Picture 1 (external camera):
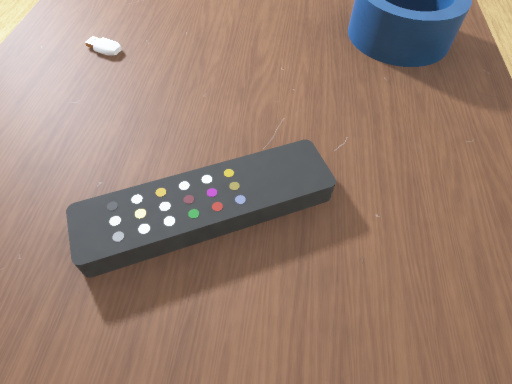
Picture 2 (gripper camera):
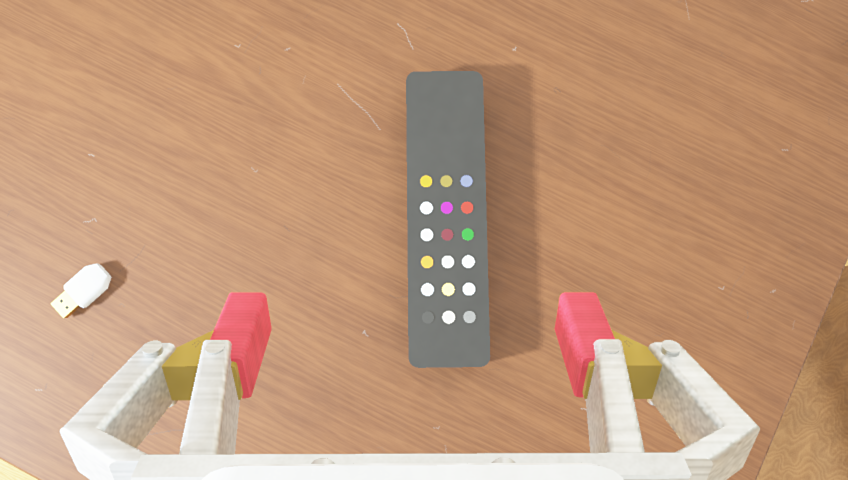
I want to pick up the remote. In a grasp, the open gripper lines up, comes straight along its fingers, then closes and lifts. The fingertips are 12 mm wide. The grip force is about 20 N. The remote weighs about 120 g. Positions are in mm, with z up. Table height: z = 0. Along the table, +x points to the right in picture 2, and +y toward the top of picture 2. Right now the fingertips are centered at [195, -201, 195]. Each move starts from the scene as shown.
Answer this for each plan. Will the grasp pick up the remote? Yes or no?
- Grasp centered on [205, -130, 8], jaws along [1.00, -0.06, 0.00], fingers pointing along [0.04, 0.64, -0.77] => Yes
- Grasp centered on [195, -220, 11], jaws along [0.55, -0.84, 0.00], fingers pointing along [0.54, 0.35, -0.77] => No
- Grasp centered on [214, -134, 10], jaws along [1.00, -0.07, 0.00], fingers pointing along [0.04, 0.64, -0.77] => Yes
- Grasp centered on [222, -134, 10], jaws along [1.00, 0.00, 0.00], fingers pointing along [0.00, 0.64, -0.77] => Yes
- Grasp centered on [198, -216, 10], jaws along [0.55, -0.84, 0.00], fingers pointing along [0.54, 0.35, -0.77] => No
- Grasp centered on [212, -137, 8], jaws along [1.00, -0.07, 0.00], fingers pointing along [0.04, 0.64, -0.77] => Yes
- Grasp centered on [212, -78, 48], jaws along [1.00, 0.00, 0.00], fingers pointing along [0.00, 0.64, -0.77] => No
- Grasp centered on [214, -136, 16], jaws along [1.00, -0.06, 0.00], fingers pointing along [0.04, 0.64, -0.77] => Yes
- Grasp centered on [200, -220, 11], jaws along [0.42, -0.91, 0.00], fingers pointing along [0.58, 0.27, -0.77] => No
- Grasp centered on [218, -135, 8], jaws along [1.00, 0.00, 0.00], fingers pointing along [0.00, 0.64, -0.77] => Yes
